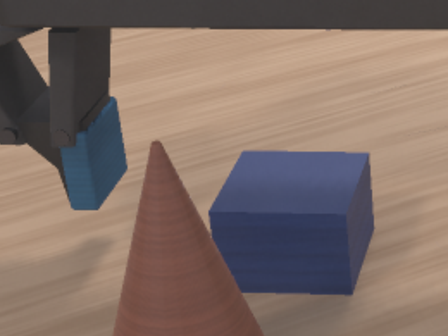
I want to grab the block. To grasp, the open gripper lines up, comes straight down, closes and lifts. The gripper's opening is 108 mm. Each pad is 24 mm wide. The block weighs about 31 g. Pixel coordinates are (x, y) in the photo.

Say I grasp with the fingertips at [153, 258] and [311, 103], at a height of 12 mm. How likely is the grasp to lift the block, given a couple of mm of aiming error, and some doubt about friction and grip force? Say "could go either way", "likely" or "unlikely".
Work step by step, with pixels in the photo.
Way in: clear.
The fingers overlap it by 12 mm from their tips.
They only catch its edge, so the first finger pushes it aside.
Answer: unlikely
